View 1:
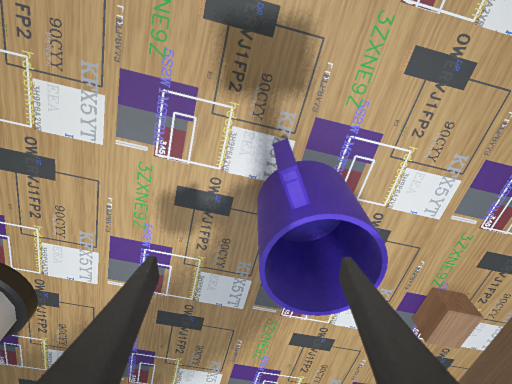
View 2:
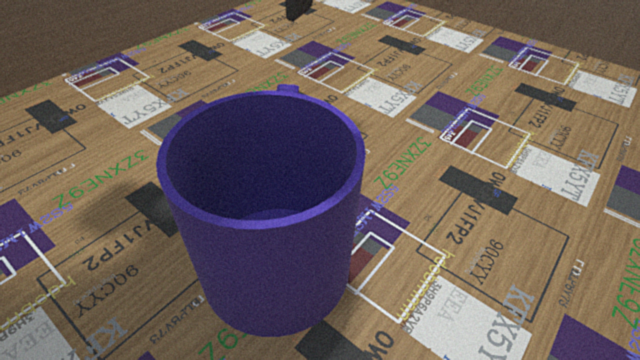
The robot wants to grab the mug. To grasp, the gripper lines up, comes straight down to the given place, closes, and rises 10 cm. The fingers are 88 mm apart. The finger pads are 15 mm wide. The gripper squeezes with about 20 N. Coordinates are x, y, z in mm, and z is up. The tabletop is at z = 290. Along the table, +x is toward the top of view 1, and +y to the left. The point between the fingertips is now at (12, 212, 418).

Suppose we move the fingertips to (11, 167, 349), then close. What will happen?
It's held firmly, and lifts cleanly.

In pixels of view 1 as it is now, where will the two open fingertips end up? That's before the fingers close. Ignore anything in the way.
(252, 201) and (381, 201)

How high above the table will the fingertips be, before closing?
59 mm
